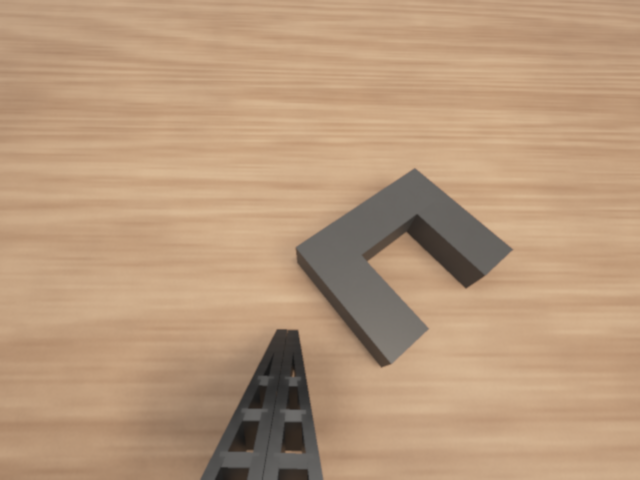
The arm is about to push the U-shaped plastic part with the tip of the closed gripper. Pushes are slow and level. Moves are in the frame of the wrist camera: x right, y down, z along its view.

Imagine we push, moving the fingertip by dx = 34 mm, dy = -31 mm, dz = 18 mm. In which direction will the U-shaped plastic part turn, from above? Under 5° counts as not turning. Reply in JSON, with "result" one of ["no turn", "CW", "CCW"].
{"result": "CW"}

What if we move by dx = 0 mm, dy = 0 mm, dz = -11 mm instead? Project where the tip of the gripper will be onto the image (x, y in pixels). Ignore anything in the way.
(284, 346)
